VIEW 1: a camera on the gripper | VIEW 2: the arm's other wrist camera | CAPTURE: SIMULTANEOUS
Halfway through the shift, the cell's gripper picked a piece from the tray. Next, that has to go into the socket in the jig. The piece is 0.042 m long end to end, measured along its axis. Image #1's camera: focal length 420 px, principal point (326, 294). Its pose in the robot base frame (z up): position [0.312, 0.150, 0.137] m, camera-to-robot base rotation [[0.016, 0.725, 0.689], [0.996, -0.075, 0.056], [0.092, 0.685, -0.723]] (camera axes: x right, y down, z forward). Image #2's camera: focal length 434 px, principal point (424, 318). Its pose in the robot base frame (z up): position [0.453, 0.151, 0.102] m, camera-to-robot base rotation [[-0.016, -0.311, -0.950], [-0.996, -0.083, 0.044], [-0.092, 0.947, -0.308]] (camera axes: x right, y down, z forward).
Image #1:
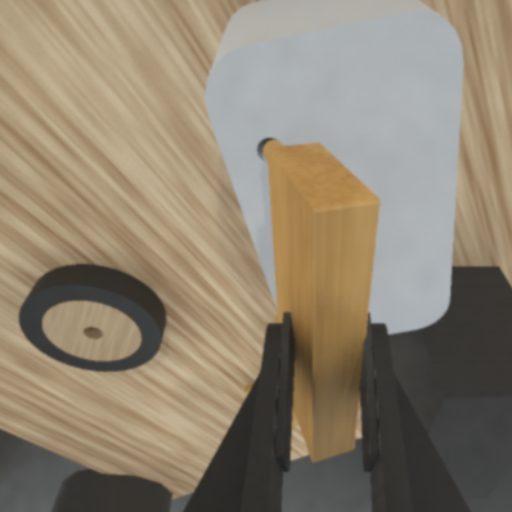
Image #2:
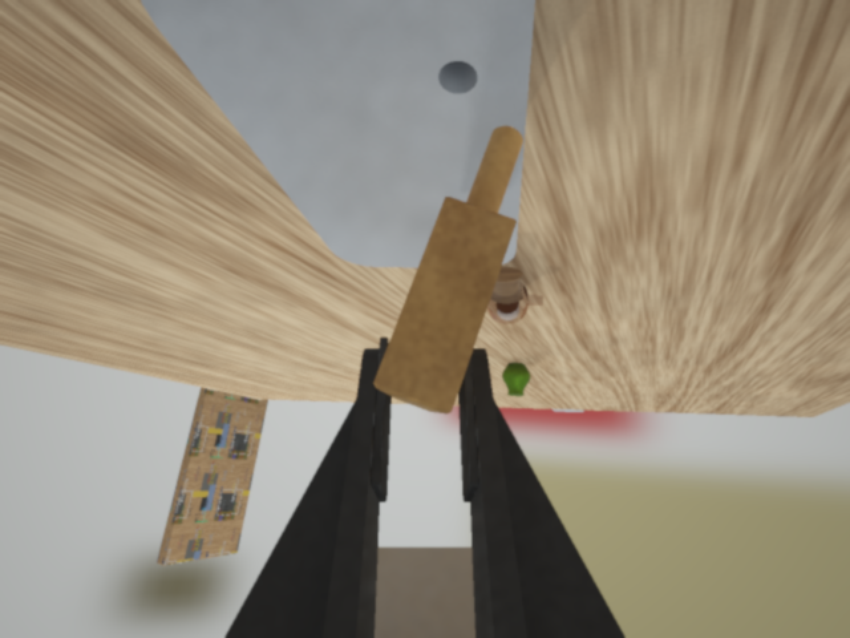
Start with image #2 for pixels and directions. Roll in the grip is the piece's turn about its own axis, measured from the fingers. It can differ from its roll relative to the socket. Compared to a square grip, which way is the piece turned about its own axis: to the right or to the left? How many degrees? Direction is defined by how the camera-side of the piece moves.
right, 1°
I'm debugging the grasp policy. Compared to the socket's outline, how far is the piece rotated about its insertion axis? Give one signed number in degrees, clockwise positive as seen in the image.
12°
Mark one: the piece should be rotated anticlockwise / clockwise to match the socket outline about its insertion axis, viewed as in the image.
anticlockwise
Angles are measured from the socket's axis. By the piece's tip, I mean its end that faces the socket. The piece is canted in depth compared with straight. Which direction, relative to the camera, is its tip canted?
Toward the camera
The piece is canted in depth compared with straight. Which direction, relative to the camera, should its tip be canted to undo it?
Away from the camera
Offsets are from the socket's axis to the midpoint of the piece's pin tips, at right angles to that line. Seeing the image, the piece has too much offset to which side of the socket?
The right
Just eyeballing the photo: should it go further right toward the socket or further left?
It should go further left.
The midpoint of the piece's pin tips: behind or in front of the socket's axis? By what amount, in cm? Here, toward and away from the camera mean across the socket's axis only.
behind, 0.18 cm
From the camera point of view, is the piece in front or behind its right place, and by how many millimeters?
Behind, 1.8 mm
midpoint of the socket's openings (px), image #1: (293, 235)
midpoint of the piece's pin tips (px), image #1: (278, 245)
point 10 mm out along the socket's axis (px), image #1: (294, 258)
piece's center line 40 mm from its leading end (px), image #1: (335, 353)
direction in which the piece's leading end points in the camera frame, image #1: [-0.34, -0.57, 0.74]
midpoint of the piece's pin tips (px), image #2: (484, 206)
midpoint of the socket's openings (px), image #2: (468, 175)
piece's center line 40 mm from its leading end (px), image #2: (416, 393)
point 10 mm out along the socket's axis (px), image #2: (465, 217)
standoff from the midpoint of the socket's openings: 0.62 cm
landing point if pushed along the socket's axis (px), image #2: (485, 181)
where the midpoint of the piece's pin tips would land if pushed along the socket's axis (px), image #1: (278, 231)
